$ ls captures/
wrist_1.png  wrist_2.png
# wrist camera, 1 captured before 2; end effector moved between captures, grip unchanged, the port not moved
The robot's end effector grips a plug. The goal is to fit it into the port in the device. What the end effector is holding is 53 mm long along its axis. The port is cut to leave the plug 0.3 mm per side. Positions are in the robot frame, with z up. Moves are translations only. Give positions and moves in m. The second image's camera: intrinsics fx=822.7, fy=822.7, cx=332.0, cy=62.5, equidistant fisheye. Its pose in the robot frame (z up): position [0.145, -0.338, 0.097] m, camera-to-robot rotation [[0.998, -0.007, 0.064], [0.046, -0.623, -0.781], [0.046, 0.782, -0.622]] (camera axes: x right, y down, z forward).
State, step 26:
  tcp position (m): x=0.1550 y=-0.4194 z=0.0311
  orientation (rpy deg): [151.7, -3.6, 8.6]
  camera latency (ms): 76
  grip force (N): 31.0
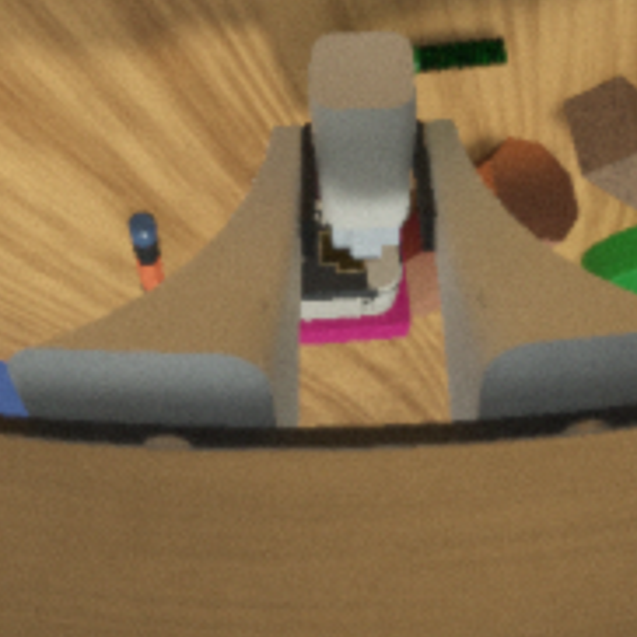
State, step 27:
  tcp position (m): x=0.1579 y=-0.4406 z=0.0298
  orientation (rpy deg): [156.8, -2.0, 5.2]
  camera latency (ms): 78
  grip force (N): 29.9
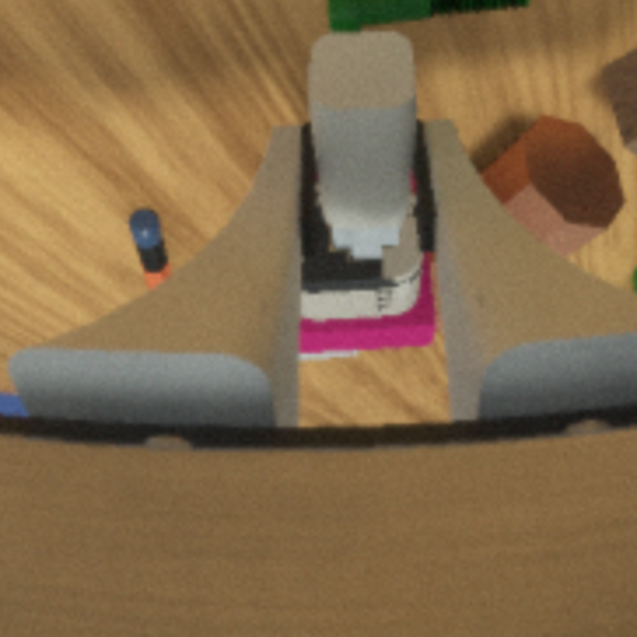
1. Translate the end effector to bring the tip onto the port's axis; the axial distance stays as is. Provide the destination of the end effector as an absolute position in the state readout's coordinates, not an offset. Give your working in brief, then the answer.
Now at x=0.1579 y=-0.4406 z=0.0298
Move by x=-0.0005 y=0.0000 z=-0.0044
x: 0.1579 - 0.0005 = 0.1574
y: -0.4406 + 0.0000 = -0.4406
z: 0.0298 - 0.0044 = 0.0254
=> x=0.1574 y=-0.4406 z=0.0254
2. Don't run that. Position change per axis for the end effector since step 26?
x=0.0029 y=-0.0212 z=-0.0013
